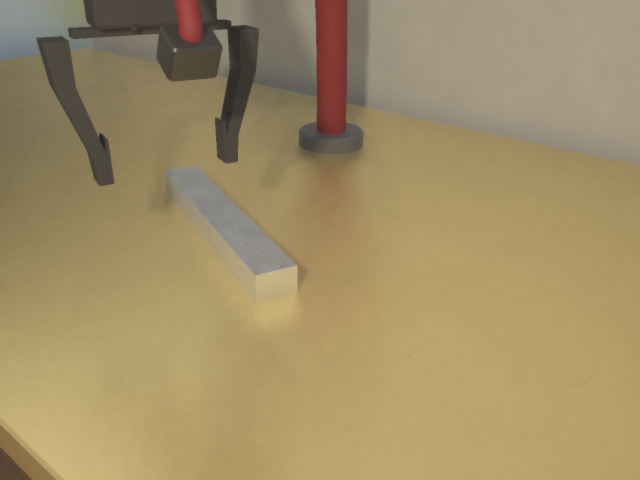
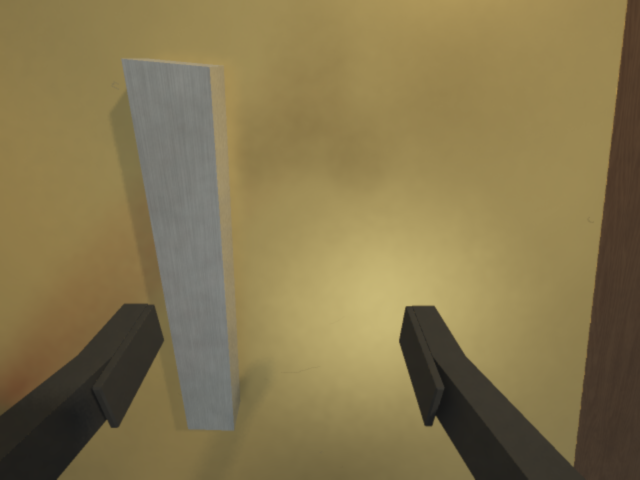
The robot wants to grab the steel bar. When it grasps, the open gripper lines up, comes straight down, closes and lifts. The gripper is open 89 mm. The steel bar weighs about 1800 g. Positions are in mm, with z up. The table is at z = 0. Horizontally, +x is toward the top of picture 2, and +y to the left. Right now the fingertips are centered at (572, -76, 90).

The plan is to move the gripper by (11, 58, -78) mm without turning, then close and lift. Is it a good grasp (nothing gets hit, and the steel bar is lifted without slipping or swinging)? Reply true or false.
false

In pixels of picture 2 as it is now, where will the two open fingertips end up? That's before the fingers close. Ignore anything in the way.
(106, 210) and (267, 212)

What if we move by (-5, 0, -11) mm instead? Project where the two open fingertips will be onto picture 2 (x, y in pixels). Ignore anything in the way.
(173, 313) and (394, 314)

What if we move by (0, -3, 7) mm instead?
(160, 335) and (414, 336)
